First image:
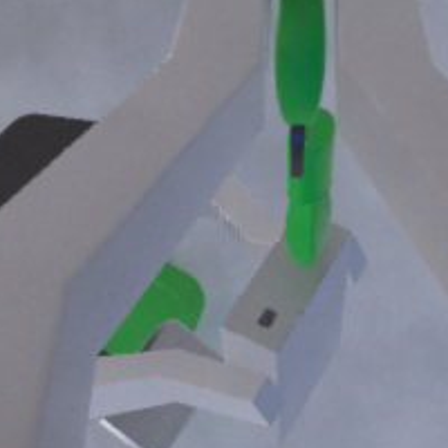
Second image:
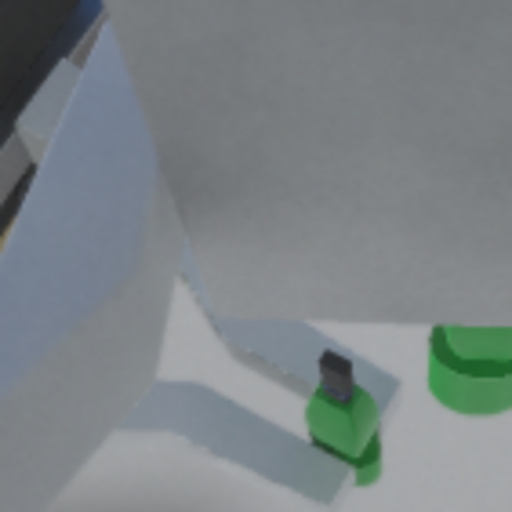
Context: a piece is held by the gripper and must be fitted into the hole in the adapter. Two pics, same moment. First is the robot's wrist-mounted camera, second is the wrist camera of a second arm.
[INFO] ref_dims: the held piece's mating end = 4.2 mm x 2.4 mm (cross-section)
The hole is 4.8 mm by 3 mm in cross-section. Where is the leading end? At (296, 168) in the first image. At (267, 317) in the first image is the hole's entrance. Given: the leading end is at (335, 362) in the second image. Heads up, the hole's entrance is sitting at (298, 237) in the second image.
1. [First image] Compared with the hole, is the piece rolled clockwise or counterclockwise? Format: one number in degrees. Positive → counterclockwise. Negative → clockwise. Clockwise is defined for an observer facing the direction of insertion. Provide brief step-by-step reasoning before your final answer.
Across its leading end, its midline runs from (289, 168) to (304, 168)
Matched to the hole, that would run from (290, 165) to (303, 171)
So it's rolled about 27° counterclockwise
=> +27
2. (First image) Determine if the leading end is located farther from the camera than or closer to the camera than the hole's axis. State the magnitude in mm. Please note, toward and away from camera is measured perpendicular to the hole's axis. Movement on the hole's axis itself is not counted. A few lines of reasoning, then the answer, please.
The first image: leading end at (296, 168), hole at (267, 317)
The second image: leading end at (335, 362), hole at (298, 237)
Let g be the gap along the axis, d the offset away from the first image's camera, and s the offset to the right in the first image
s ≈ 5.8 mm
In the first image it looks 25.0 mm out along the axis: 0.47 g + 0.88 d - 0.03 s = 25.0
In the second image it looks 1.7 mm across the axis (right is positive): 0.74 d + 0.67 s = 1.7
Solving: g = 59.1 mm, d = -3.0 mm
=> closer, 3.0 mm
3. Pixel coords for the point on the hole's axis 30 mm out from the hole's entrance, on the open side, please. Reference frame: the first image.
(265, 246)
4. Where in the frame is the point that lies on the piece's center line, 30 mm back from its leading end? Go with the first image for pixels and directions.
(300, 41)
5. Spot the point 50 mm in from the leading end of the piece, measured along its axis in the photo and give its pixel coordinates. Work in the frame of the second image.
(346, 447)
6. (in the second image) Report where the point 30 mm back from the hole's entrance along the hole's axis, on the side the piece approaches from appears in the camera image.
(317, 339)
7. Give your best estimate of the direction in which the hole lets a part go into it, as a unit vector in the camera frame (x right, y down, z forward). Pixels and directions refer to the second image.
[-0.01, -0.46, -0.89]
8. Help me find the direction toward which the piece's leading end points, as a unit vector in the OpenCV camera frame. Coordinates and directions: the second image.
[0.00, -0.45, -0.89]
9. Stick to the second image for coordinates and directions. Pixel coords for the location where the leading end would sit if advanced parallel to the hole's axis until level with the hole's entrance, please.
(305, 174)
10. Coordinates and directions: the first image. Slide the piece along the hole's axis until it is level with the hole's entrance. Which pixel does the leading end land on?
(294, 329)
